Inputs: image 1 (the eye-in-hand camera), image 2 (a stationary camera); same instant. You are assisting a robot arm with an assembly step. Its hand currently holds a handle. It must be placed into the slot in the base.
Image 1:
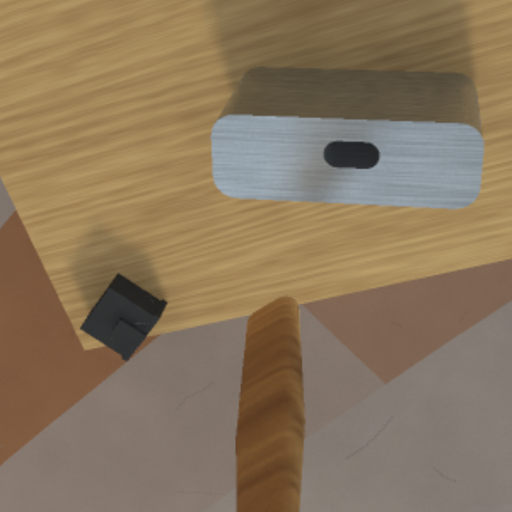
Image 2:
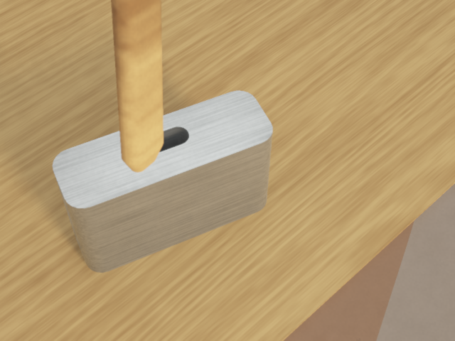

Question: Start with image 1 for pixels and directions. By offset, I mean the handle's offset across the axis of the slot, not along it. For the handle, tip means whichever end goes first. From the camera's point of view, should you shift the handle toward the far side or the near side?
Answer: The near side
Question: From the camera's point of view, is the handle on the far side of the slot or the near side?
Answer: The far side
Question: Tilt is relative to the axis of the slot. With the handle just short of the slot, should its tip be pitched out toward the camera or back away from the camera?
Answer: Out toward the camera
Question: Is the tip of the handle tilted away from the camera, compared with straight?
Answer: Yes
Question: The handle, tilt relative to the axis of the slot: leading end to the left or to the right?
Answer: Left
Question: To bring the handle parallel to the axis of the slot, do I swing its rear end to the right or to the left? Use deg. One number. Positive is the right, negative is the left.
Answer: -5.4
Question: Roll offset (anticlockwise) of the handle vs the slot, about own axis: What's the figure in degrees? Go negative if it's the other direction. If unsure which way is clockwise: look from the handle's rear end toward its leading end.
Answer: 31.2
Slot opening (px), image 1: (351,155)
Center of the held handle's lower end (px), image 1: (273,309)
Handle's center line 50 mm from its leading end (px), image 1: (270,417)
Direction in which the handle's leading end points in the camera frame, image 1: [0.00, -0.25, 0.97]
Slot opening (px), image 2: (167,139)
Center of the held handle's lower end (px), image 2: (143,163)
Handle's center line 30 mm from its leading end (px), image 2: (138,46)
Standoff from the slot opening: 27.5 mm
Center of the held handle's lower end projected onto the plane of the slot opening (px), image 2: (153,226)
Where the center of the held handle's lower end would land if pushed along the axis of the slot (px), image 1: (290,248)
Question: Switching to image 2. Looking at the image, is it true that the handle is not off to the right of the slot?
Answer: Yes
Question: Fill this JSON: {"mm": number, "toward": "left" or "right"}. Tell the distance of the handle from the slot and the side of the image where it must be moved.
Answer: {"mm": 6.6, "toward": "right"}
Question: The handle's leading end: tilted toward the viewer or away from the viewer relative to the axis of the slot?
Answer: Toward
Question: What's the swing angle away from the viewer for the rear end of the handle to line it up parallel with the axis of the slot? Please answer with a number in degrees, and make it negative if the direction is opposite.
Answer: -13.7
